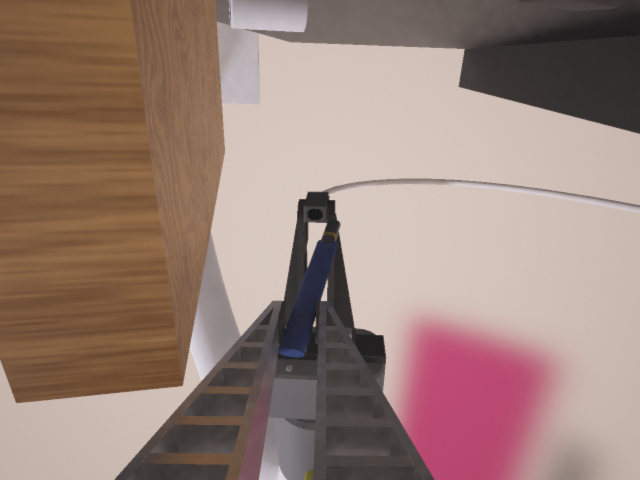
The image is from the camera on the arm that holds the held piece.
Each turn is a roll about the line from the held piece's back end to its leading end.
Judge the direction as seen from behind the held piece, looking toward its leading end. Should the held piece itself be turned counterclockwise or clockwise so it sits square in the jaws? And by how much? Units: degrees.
7° clockwise
